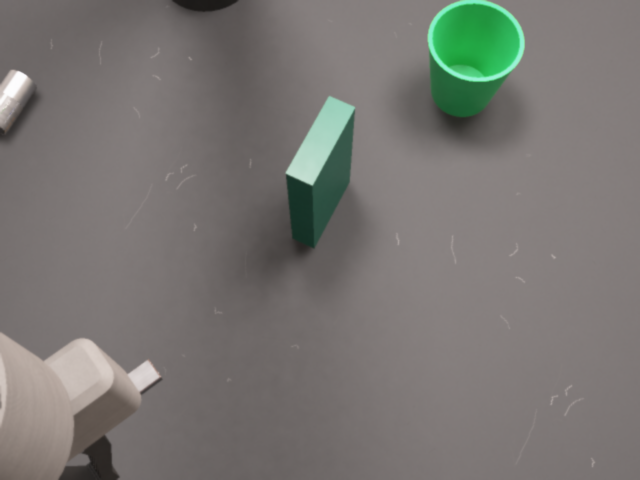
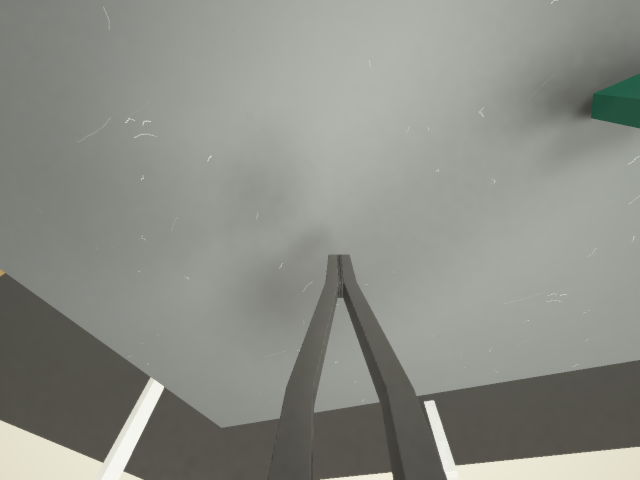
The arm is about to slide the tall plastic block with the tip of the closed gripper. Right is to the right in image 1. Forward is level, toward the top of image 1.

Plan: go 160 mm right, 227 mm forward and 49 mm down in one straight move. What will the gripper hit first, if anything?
The tall plastic block
